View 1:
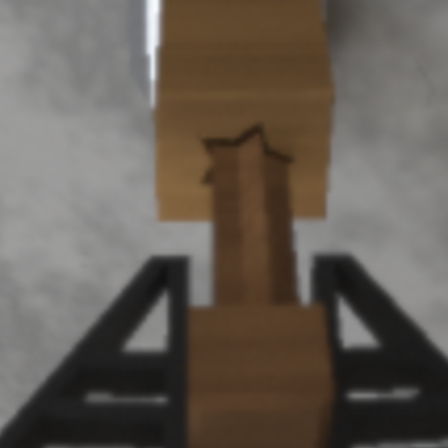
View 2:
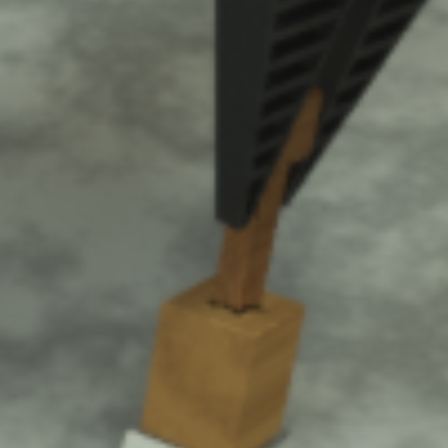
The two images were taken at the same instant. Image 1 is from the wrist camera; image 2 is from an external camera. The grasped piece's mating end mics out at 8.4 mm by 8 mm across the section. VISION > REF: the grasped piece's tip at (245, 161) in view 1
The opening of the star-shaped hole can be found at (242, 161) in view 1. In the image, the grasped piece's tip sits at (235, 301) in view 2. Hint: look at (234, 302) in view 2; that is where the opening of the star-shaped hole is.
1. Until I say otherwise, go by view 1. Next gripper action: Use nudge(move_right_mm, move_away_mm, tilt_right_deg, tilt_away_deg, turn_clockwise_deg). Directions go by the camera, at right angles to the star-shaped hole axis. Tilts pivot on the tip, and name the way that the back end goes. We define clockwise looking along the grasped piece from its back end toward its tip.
nudge(-0.2, 0.1, 0, 0, 0)
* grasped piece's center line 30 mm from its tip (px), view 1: (255, 377)
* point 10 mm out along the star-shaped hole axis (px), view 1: (245, 224)
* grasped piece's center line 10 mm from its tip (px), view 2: (245, 246)
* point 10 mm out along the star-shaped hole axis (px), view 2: (245, 247)
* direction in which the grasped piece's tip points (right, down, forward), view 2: [-0.11, 0.85, 0.51]
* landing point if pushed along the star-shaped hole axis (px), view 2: (234, 302)
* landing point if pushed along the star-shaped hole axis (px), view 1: (245, 160)
